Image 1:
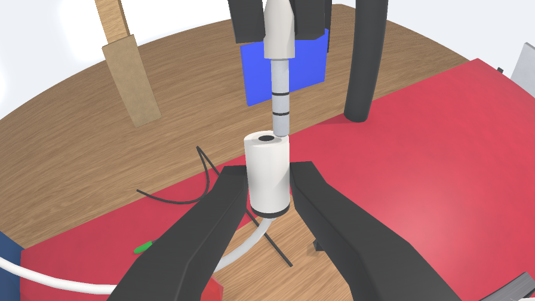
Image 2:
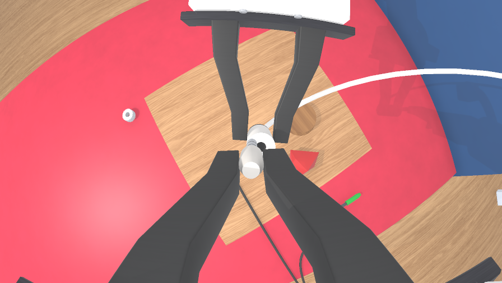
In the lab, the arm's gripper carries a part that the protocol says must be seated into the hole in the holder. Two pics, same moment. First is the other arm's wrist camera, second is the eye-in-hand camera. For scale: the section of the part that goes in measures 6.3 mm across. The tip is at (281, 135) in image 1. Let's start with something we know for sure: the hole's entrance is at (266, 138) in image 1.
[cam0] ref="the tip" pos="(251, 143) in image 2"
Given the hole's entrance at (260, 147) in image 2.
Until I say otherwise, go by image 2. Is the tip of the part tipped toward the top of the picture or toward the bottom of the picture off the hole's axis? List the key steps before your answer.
Tip at (251, 143)
50 mm back along its center line: (251, 168)
If it were straight, that would be at (252, 173)
The difference has a component of 4.6 px toward the top of the picture
At about 2.3 px/mm, that's 4.6 / 2.3 = 2.0 mm
Its back end leans asin(2.0 / 50) = 2° that way, so its tip points toward the bottom of the picture
Answer: Down
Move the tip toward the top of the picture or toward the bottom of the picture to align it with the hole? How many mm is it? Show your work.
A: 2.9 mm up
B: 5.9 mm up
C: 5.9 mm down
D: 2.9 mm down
Tip at (251, 143), hole at (260, 147)
Gap along the axis ≈ 2.0 mm
Pushed straight in, it lands at (251, 142)
Its miss has a component of 4.5 px toward the top of the picture
Scale that way ≈ 1.55 px/mm
Offset = 4.5 / 1.55 = 2.9 mm
Answer: D
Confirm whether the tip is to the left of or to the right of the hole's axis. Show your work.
Tip at (251, 143), hole at (260, 147)
Gap along the axis ≈ 2.0 mm
Pushed straight in, it lands at (251, 142)
Its miss has a component of 9.1 px left
Scale that way ≈ 1.59 px/mm
Offset = 9.1 / 1.59 = 5.7 mm
Answer: Left
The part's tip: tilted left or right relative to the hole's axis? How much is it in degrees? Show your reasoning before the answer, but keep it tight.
Tip at (251, 143)
50 mm back along its center line: (251, 168)
If it were straight, that would be at (252, 173)
The difference has a component of 1.4 px left
At about 2.47 px/mm, that's 1.4 / 2.47 = 0.6 mm
Its back end leans asin(0.6 / 50) = 1° that way, so its tip points right
Answer: Right, 1°
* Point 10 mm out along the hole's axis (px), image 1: (265, 114)
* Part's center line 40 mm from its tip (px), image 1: (278, 29)
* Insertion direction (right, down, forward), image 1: [0.05, 0.91, 0.41]
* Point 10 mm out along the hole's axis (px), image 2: (261, 151)
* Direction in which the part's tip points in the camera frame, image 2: [0.01, -0.20, 0.98]
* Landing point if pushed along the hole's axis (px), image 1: (281, 139)
